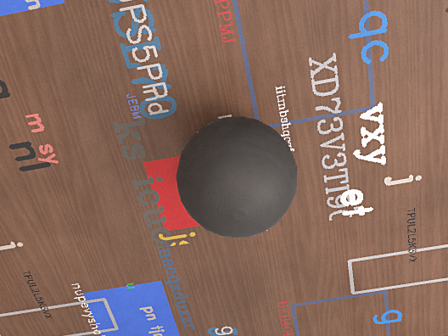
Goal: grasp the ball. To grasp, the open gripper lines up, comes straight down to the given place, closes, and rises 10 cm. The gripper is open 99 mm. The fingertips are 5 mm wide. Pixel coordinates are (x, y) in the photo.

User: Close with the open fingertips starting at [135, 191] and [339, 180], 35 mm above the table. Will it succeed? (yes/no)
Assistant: yes
